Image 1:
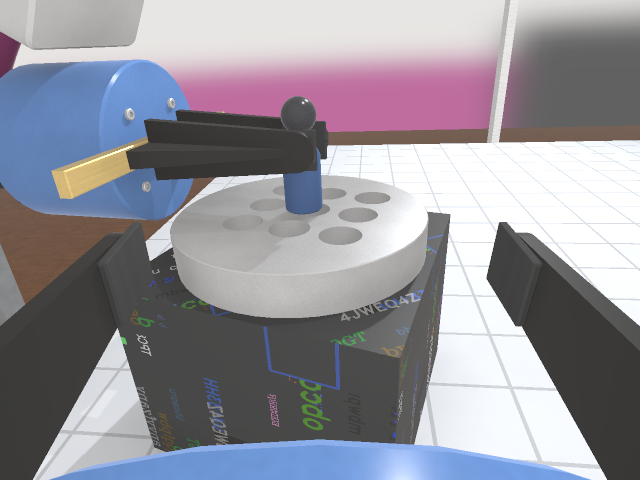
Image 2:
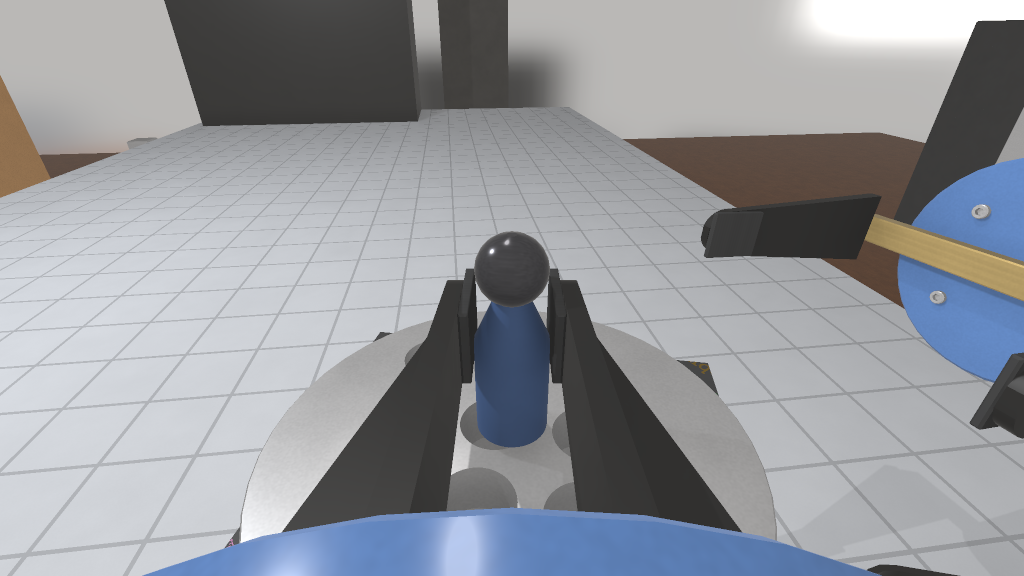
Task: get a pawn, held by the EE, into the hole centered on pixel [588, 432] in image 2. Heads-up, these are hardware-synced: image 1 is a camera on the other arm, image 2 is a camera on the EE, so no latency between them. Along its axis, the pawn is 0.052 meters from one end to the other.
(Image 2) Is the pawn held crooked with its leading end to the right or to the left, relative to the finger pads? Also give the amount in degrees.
0°
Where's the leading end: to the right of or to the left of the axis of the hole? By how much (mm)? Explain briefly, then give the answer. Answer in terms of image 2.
Leading end at (512, 421), hole at (588, 432)
Gap along the axis ≈ 2.4 mm
Pushed straight in, it lands at (512, 428)
Its miss has a component of 77.0 px to the left
Scale that way ≈ 3.89 px/mm
Offset = 77.0 / 3.89 = 19.8 mm
=> 19.8 mm left
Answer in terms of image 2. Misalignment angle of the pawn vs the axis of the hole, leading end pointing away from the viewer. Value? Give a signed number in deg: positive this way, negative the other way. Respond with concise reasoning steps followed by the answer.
Leading end at (512, 421)
50 mm back along its center line: (512, 242)
If it were straight, that would be at (512, 242)
The difference has a component of 0.0 px toward the viewer
At about 2.0 px/mm, that's 0.0 / 2.0 = 0.0 mm
Its back end leans asin(0.0 / 50) = 0° that way
=> 0
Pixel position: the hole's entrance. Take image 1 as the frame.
(289, 228)
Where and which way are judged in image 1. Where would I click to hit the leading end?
(304, 207)
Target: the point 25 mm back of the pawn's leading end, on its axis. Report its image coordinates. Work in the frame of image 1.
(301, 157)
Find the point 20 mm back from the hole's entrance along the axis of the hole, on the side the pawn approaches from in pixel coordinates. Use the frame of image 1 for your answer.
(285, 185)
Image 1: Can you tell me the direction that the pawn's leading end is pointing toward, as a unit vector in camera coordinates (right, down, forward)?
[0.04, 0.90, 0.43]
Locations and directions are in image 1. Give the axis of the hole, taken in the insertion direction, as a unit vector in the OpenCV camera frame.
[0.04, 0.90, 0.43]
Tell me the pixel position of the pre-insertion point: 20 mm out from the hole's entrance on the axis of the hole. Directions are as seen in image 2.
(595, 371)
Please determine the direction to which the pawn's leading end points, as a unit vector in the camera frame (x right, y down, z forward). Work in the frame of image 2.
[0.00, 0.87, 0.48]
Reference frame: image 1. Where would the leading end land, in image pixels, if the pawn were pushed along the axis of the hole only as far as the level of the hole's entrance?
(304, 212)
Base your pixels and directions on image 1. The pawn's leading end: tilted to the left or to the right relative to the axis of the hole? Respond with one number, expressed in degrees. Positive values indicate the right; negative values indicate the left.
0
